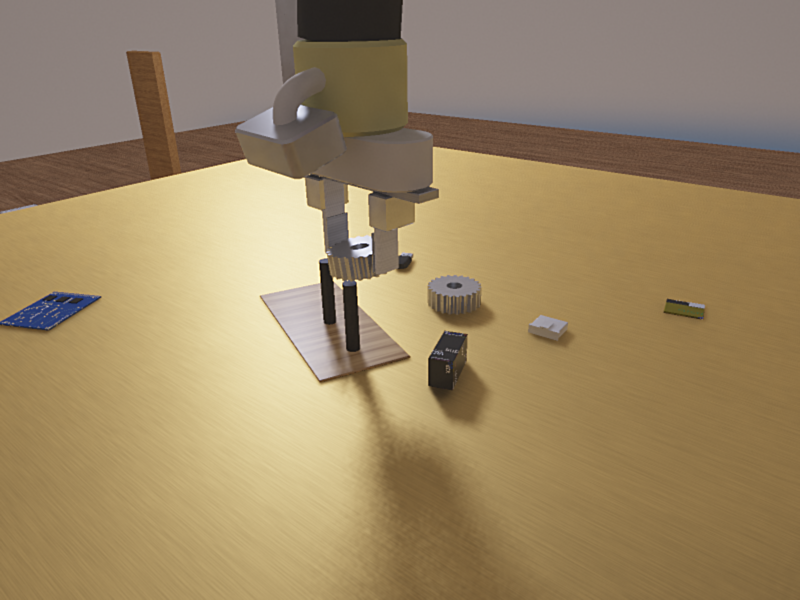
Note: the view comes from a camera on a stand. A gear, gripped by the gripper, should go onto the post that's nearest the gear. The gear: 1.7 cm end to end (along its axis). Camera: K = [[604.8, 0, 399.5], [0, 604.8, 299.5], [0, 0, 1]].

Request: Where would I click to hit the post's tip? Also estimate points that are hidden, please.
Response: x=349, y=283
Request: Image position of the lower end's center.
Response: x=363, y=268
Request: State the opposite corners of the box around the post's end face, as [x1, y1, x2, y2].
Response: [342, 280, 357, 286]
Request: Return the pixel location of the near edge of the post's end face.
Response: x=349, y=286
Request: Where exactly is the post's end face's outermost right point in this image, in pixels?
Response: x=357, y=282
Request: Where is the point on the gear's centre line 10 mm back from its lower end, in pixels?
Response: x=361, y=255
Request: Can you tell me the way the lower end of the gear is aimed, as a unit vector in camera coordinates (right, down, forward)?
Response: [0.13, 0.91, 0.40]
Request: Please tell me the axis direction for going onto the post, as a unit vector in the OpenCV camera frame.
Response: [0.02, 0.90, 0.43]
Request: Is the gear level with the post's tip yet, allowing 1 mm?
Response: no
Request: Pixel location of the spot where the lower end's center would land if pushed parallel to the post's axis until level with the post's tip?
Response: x=364, y=284
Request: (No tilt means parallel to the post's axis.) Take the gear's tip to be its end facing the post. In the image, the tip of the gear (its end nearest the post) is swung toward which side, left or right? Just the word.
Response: right
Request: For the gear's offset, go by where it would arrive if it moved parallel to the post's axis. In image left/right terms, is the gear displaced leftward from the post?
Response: No
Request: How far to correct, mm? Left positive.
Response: 10.5 mm
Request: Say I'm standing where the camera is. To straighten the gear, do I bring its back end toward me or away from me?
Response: Toward
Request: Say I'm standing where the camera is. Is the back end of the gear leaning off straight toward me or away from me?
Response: Away
